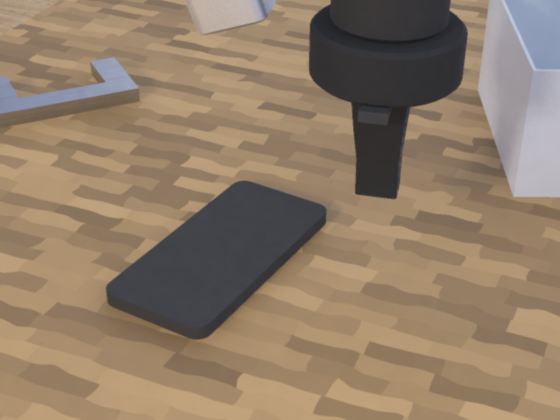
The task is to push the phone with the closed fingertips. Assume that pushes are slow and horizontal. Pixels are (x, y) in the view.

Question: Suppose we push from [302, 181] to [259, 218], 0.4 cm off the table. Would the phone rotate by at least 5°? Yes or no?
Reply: No
